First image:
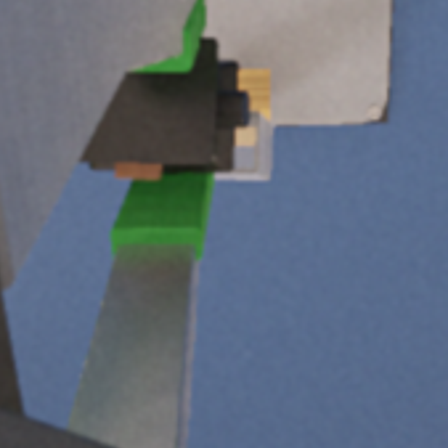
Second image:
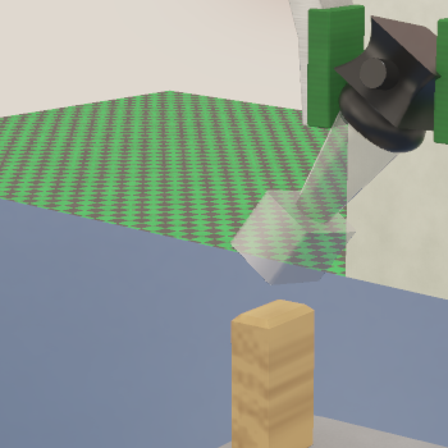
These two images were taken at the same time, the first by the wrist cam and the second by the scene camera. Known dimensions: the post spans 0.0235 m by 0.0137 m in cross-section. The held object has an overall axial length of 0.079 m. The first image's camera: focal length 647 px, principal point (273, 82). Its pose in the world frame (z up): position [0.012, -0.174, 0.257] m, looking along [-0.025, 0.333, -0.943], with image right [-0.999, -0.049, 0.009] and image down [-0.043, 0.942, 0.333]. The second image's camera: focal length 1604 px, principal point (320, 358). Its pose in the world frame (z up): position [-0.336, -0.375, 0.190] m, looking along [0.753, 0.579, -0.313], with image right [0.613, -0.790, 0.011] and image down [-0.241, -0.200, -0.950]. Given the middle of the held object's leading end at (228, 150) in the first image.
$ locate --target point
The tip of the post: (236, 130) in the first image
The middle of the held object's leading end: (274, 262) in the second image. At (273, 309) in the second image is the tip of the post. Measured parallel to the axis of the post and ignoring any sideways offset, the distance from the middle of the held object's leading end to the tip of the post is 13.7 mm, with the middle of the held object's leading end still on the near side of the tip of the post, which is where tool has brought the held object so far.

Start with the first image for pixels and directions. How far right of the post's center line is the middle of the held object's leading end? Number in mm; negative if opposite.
-2
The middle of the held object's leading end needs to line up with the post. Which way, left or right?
right
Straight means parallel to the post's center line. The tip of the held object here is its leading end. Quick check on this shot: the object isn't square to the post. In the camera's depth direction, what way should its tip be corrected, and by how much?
Toward the camera, 32°
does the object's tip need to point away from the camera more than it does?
no
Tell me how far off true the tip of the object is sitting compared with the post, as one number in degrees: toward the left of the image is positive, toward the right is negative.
-15°
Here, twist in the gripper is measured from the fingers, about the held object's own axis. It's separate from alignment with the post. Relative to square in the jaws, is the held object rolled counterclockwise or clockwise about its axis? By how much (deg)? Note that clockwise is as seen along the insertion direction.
counterclockwise, 4°
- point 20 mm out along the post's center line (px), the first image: (233, 156)
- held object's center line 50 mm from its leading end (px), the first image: (178, 123)
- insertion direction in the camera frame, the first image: [-0.01, -0.33, 0.94]
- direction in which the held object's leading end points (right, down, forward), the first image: [0.18, 0.23, 0.96]
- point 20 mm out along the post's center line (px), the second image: (273, 243)
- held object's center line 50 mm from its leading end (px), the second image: (371, 130)
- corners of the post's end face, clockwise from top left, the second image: (240, 313), (278, 299), (305, 304), (267, 319)
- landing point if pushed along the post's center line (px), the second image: (274, 307)
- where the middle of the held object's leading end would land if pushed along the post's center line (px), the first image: (230, 132)
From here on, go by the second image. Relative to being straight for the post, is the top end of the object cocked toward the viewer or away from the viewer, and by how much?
Toward the viewer, 12°
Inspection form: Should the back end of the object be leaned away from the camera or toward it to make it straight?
The back end should be leaned 12° away from the camera.
